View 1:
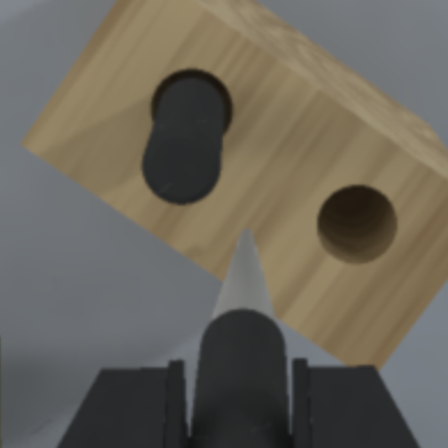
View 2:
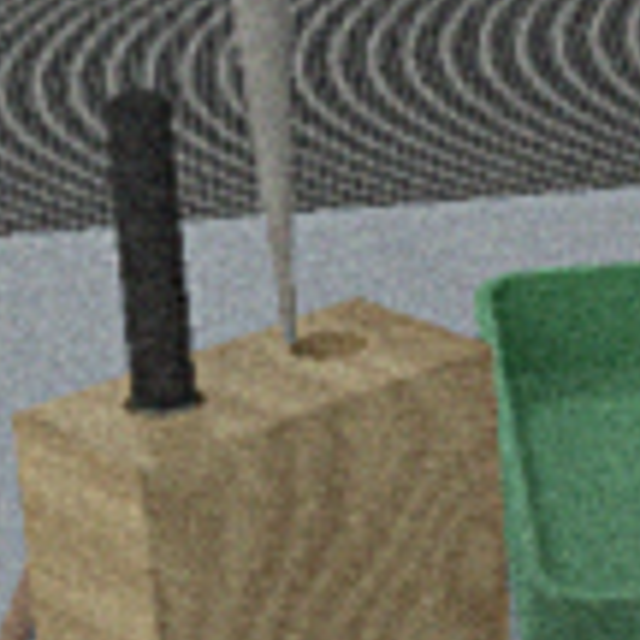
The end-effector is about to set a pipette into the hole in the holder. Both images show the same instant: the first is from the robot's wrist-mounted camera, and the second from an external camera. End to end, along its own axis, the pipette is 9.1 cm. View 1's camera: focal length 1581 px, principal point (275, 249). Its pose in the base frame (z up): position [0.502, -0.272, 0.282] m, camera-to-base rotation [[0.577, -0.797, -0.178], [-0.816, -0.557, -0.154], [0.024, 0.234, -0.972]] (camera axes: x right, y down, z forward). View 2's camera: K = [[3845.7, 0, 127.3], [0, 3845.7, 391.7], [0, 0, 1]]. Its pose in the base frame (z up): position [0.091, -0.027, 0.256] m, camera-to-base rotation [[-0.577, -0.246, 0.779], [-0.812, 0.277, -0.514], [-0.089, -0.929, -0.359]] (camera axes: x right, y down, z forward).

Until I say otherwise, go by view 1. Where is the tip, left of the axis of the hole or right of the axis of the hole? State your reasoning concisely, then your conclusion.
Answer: Tip at (246, 234), hole at (357, 224)
Gap along the axis ≈ 6.3 mm
Pushed straight in, it lands at (246, 223)
Its miss has a component of 110.8 px left
Scale that way ≈ 7.48 px/mm
Offset = 110.8 / 7.48 = 14.8 mm
Answer: Left
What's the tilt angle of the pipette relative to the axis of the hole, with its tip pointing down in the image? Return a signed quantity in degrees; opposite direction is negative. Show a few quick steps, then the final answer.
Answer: Tip at (246, 234)
50 mm back along its center line: (243, 348)
If it were straight, that would be at (249, 348)
The difference has a component of 0.2 px up in the image
At about 9.74 px/mm, that's 0.2 / 9.74 = 0.0 mm
Its tail end leans asin(0.0 / 50) = 0° that way
Answer: 0
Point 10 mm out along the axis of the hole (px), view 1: (362, 241)
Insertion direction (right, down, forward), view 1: [-0.02, -0.23, 0.97]
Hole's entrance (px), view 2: (327, 345)
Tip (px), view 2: (289, 340)
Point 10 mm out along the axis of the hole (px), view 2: (322, 274)
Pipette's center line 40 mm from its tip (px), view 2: (264, 42)
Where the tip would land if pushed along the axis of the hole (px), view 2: (293, 386)
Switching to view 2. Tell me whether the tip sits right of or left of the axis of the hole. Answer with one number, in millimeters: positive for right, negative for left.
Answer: -4.9
